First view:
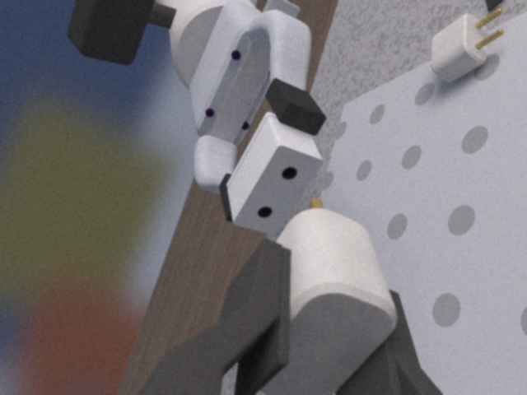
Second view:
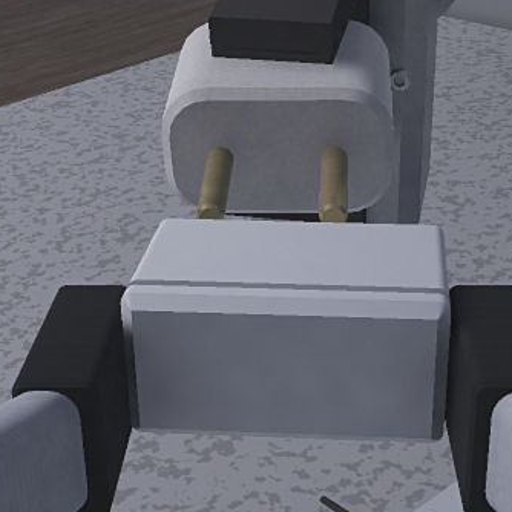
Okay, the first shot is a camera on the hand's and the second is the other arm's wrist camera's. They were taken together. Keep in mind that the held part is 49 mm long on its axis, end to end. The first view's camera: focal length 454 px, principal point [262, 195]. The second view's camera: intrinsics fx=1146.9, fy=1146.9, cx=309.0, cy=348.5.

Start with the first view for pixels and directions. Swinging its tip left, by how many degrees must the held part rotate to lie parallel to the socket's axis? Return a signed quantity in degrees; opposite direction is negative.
6
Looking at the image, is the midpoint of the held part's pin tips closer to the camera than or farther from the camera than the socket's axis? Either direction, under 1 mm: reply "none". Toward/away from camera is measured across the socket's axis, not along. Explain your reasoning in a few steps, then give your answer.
The first view: tip at [300, 225], socket at [276, 193]
The second view: tip at [271, 217], socket at [300, 286]
Let g be the gap along the axis, d the offset away from the first view's camera, and s the offset to the right in the first view
s ≈ 4.1 mm
In the first view it looks 12.0 mm out along the axis: 0.64 g + 0.77 d - 0.01 s = 12.0
In the second view it looks 9.6 mm out along the axis: 0.42 g - 0.5 d - 0.76 s = 9.6
Solving: g = 24.6 mm, d = -4.8 mm
Answer: Closer
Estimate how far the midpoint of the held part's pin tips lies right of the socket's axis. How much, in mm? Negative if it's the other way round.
4.1
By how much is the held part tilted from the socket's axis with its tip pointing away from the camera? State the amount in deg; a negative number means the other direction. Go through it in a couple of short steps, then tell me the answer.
If it were straight, the held part would be seen about 45° from end-on
It's seen about 35° from end-on
Its back end leans 45 - 35 = 10° closer to the camera, so its tip points farther from the camera
Answer: 10
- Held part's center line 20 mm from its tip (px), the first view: [306, 267]
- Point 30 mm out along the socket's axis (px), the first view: [295, 251]
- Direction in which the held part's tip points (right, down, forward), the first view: [-0.01, -0.52, 0.86]
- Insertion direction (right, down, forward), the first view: [-0.17, -0.61, 0.77]
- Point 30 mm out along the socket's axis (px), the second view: [315, 209]
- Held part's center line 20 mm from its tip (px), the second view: [277, 154]
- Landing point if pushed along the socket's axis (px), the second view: [253, 282]
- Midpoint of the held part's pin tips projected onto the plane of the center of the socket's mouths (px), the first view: [284, 179]
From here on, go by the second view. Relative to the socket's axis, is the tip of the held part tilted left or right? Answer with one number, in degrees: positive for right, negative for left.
5
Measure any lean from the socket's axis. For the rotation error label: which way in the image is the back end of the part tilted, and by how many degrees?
Left, 5°
